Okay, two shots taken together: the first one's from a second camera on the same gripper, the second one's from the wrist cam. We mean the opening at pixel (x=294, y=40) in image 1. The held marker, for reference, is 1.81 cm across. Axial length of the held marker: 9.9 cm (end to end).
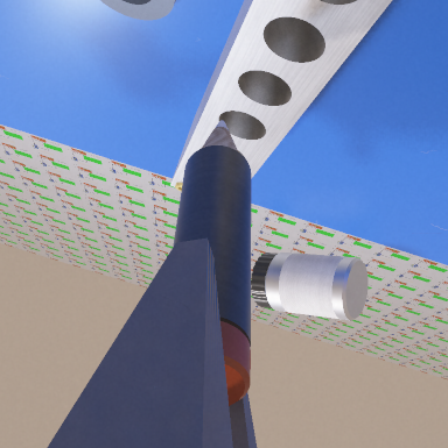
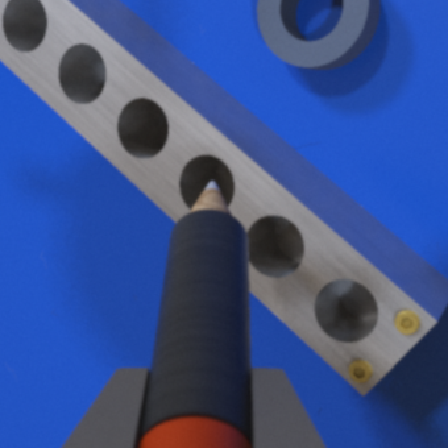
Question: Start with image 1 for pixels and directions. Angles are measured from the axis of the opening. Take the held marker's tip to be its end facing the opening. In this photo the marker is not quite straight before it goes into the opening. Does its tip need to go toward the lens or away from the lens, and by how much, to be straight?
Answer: Toward the lens, 31.9°
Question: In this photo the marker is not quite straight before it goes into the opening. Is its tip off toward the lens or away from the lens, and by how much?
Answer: Away from the lens, 31.9°
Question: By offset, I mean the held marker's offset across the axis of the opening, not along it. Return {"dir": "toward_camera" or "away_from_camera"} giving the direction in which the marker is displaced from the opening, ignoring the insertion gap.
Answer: {"dir": "away_from_camera"}
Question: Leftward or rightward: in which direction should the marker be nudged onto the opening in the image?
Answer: Rightward
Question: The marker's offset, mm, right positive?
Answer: -12.8 mm
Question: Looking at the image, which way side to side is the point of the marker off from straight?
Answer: Left
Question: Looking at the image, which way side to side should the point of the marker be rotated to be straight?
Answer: Right
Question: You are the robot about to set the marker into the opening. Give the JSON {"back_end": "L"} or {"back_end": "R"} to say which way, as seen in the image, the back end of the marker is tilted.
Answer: {"back_end": "R"}
